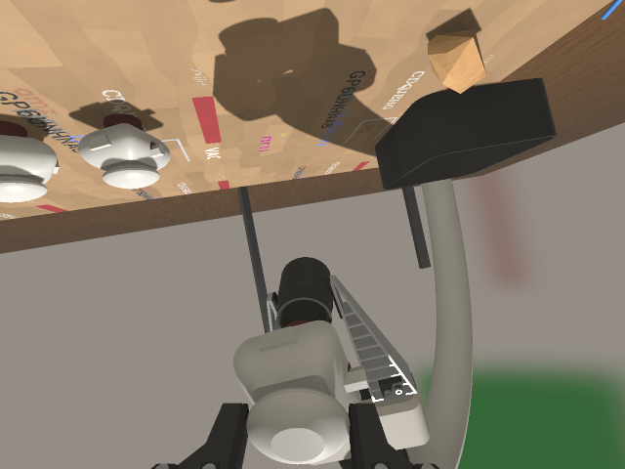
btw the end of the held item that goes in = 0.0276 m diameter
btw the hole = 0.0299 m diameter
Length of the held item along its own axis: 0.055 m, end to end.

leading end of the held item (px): [302, 339]
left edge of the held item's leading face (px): [278, 338]
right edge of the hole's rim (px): [328, 321]
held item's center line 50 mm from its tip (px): [298, 432]
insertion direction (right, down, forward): [0.01, -0.44, 0.90]
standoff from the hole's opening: 23.6 mm
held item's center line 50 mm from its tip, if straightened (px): [297, 434]
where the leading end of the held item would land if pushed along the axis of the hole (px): [303, 310]
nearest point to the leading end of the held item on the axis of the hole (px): [302, 349]

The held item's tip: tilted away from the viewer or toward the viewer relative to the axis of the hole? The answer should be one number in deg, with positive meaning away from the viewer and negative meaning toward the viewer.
+2

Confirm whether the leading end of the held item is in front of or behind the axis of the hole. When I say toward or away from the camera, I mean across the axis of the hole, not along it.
in front

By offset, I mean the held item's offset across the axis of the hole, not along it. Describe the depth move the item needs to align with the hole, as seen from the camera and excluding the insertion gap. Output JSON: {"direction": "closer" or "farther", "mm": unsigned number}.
{"direction": "farther", "mm": 7.4}
